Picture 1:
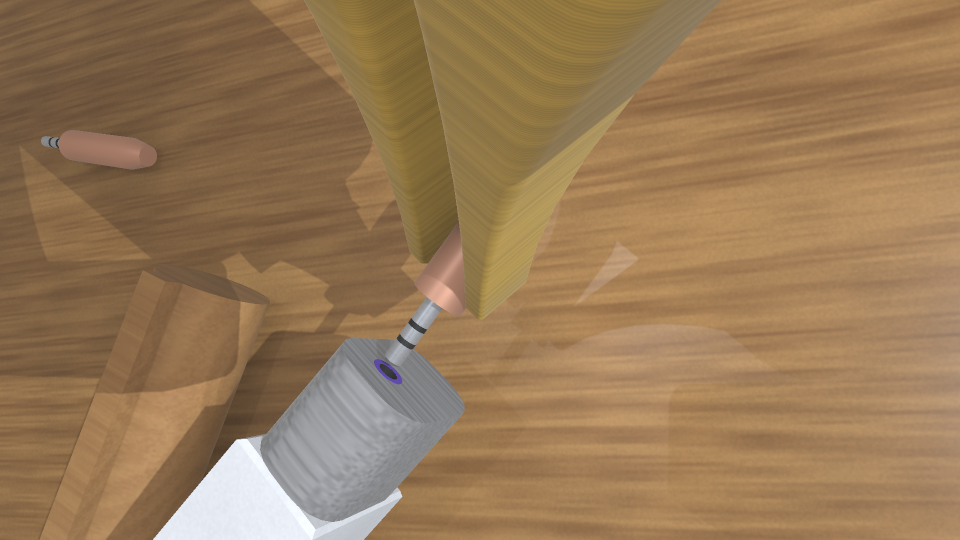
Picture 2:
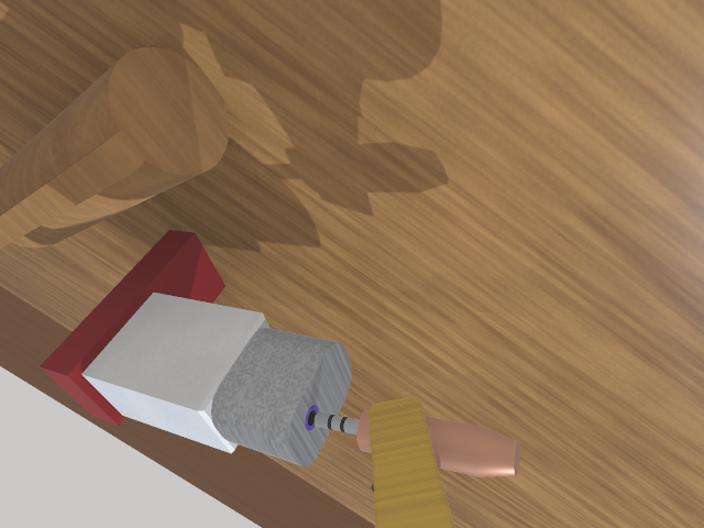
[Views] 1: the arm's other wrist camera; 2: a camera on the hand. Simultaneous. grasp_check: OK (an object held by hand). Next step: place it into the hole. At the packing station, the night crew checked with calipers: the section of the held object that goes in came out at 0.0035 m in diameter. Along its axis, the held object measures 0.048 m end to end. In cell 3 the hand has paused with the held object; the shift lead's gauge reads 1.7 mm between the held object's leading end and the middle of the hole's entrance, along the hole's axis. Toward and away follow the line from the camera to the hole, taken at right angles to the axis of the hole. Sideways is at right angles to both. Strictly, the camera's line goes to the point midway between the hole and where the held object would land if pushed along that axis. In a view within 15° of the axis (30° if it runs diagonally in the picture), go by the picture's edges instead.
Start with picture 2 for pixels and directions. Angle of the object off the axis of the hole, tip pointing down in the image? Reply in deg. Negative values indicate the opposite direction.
+4

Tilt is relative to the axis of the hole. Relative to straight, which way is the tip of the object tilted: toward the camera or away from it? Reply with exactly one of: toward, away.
away

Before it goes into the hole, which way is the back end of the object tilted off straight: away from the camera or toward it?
The back end is tilted 4° toward the camera.

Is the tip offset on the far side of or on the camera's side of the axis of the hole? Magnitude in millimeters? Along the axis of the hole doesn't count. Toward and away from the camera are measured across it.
0.7 mm to the camera's side

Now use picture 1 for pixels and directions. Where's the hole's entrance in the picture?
[388, 371]

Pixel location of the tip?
[391, 362]

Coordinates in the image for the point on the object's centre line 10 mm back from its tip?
[423, 317]

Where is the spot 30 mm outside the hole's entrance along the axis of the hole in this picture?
[497, 244]

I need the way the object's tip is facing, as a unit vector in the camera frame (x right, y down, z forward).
[-0.59, 0.81, 0.07]

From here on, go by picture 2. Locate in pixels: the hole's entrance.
[311, 417]

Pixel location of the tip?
[316, 418]

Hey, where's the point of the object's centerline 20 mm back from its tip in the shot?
[390, 433]

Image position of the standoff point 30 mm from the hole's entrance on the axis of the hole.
[426, 450]

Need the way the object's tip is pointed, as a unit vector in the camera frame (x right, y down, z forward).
[-0.88, -0.02, 0.48]

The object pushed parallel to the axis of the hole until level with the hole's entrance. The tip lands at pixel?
[310, 417]

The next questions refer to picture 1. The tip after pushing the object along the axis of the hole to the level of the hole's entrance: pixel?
[385, 369]

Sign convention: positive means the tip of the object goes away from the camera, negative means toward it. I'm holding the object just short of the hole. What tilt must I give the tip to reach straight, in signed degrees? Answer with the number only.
4

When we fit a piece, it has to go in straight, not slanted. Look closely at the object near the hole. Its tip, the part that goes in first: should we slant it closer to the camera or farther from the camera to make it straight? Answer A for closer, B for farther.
B

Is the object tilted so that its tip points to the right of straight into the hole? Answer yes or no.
yes

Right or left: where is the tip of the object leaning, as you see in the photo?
right
